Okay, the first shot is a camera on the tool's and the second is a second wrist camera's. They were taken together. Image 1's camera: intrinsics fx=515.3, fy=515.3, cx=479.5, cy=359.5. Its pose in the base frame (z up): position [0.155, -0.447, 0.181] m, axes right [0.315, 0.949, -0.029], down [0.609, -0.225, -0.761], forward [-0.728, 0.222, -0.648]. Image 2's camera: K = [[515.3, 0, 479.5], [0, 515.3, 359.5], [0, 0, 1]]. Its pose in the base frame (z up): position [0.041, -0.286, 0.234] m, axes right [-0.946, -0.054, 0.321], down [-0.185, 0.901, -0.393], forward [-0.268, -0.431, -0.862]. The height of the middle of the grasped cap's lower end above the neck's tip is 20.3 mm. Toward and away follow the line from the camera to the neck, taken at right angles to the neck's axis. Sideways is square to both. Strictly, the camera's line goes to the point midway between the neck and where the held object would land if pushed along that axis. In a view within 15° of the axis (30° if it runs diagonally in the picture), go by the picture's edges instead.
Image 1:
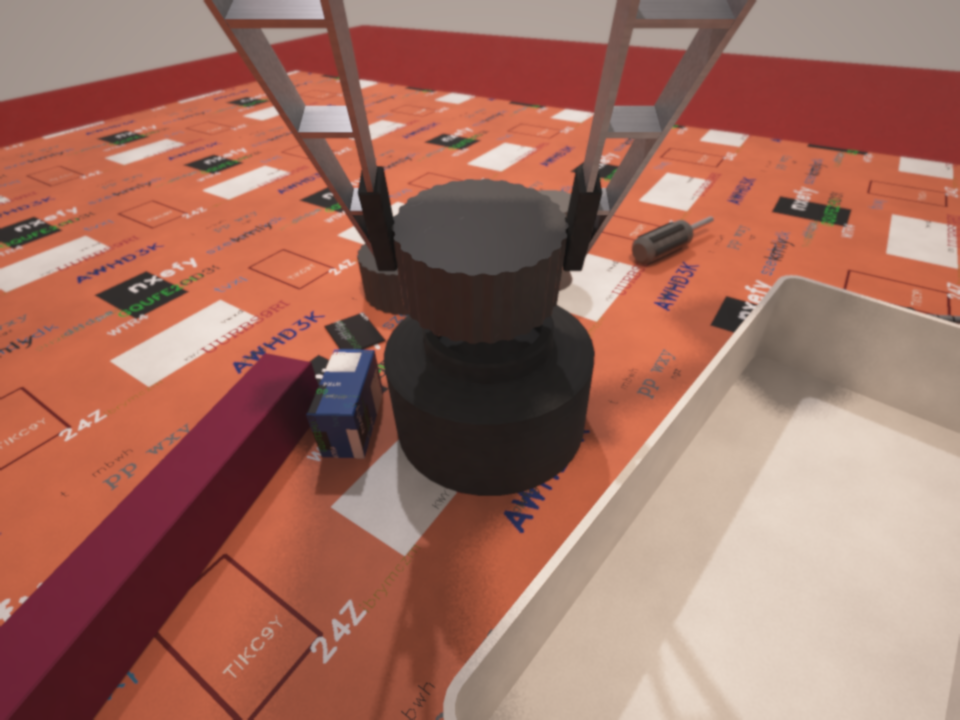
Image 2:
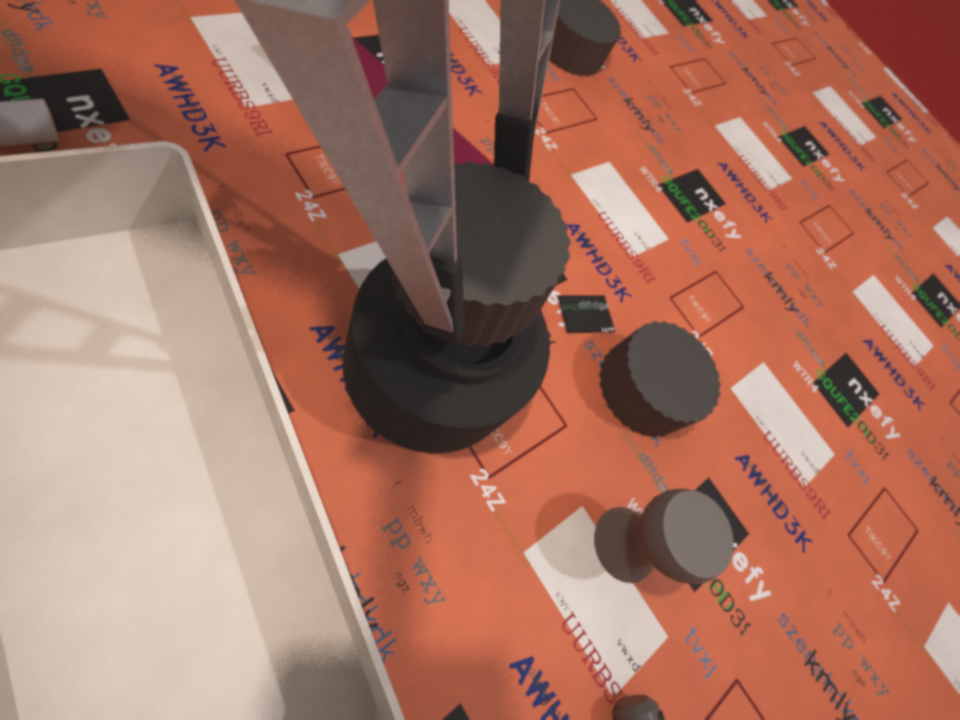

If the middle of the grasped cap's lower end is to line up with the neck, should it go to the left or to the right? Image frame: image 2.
Right

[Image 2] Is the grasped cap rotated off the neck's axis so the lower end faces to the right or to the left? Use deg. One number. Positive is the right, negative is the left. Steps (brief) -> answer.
Lower end at (470, 277)
20 mm back along its center line: (481, 244)
If it were straight, that would be at (487, 246)
The difference has a component of 6.3 px to the left
At about 2.91 px/mm, that's 6.3 / 2.91 = 2.2 mm
Its tail end leans asin(2.2 / 20) = 6° that way, so its lower end points to the right
Answer: 6

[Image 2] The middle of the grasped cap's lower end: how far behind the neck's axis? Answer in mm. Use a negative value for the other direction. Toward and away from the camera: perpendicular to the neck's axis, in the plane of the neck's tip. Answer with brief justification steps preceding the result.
Image 2: lower end at (470, 277), neck at (465, 314)
Image 1: lower end at (480, 288), neck at (488, 322)
Let g be the gap along the axis, d the offset away from image 2's camera, and s the offset to the right in image 2
s ≈ -6.2 mm
In image 2 it looks 13.0 mm out along the axis: 0.55 g + 0.83 d + 0.02 s = 13.0
In image 1 it looks 12.8 mm out along the axis: 0.81 g + 0.04 d + 0.59 s = 12.8
Solving: g = 20.2 mm, d = 2.4 mm
Answer: 2.4
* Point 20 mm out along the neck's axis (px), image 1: (487, 280)
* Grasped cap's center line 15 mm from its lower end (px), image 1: (480, 255)
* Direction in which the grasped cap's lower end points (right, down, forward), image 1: [0.00, 0.68, 0.73]
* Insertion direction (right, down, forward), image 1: [0.03, 0.76, 0.65]
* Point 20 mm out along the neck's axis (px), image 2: (481, 290)
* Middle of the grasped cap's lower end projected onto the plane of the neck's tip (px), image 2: (455, 303)
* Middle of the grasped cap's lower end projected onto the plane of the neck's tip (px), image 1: (481, 331)

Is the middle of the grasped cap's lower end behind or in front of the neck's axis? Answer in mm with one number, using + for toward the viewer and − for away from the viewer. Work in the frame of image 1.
6.0
